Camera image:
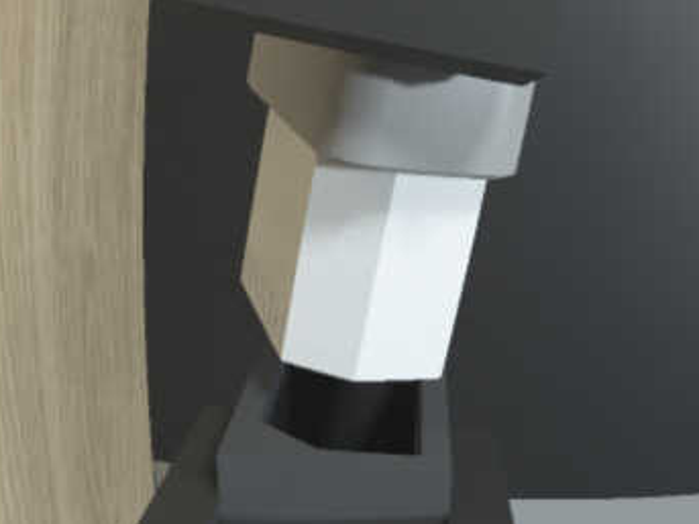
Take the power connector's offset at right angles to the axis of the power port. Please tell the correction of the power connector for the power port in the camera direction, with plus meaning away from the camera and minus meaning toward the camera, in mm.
-2.0 mm

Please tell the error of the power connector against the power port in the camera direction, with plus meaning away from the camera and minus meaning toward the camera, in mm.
+2.0 mm

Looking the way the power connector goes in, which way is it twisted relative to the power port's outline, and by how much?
Counterclockwise, 24°

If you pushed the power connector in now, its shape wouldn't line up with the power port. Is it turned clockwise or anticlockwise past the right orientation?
It's turned anticlockwise past it.

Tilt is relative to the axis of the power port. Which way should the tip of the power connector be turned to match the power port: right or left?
Right

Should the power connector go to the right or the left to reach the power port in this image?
The right
